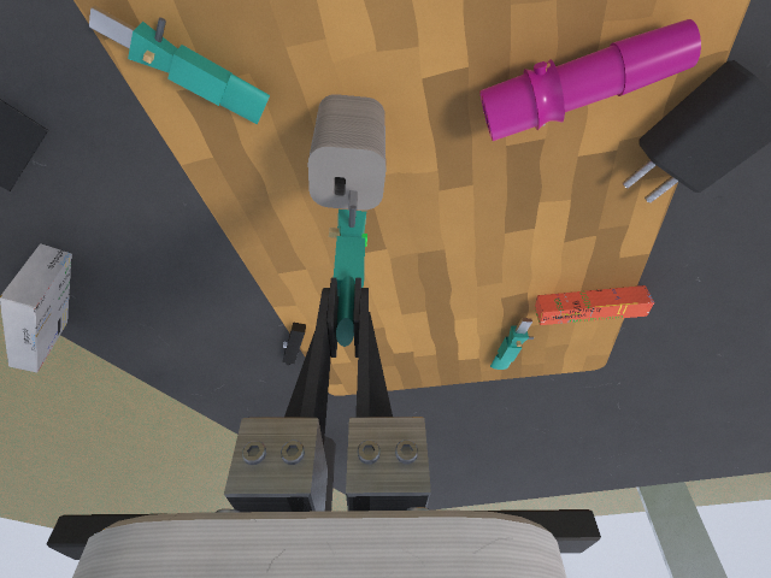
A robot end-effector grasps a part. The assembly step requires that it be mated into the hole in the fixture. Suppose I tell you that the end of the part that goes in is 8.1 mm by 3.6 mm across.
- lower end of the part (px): [353, 198]
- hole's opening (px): [339, 187]
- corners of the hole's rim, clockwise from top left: [334, 177], [345, 178], [344, 196], [333, 195]
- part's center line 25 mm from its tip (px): [350, 238]
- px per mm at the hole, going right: 2.4
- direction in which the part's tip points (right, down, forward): [-0.01, -0.76, 0.65]
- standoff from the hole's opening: 3 mm
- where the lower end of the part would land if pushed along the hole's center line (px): [353, 193]

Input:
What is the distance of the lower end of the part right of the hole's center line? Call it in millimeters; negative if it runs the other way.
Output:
+6

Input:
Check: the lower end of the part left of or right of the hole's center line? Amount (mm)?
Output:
right, 6 mm

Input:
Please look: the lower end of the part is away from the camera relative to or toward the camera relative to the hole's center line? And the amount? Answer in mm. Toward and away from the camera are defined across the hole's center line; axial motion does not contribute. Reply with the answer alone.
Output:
away, 2 mm

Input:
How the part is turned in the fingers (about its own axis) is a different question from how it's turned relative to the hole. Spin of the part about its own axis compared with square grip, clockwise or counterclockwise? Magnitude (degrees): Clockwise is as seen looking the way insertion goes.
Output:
clockwise, 5.4 deg
